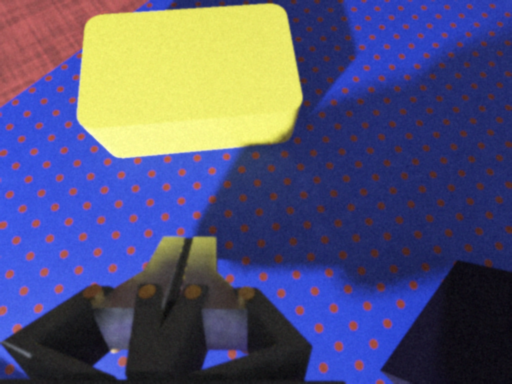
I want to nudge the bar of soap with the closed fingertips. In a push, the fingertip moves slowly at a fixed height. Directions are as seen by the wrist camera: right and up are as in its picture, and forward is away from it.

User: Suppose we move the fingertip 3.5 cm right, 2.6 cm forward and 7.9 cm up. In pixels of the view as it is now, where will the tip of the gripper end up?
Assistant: [277, 79]

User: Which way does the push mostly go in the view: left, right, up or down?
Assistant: up

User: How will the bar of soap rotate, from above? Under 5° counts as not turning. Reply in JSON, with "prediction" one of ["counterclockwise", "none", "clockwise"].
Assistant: {"prediction": "counterclockwise"}

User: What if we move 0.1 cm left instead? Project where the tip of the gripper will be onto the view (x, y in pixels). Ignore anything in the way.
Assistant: [189, 257]

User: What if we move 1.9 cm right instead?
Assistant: [242, 257]
